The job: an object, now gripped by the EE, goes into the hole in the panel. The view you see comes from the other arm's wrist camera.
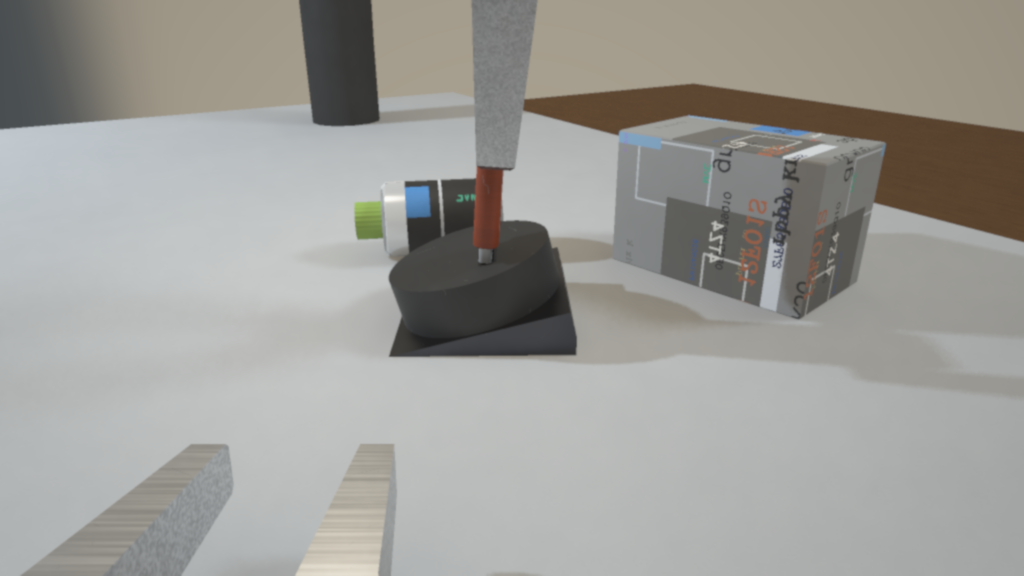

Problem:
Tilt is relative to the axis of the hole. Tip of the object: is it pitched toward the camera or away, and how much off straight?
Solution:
Away, 5°

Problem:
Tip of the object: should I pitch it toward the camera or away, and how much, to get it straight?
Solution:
Toward, 5°

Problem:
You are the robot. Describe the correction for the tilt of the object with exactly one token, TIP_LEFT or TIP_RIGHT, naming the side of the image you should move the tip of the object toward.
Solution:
TIP_RIGHT

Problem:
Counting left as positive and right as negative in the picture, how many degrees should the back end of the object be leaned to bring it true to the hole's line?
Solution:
18°

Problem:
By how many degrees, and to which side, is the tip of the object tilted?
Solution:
18° to the left
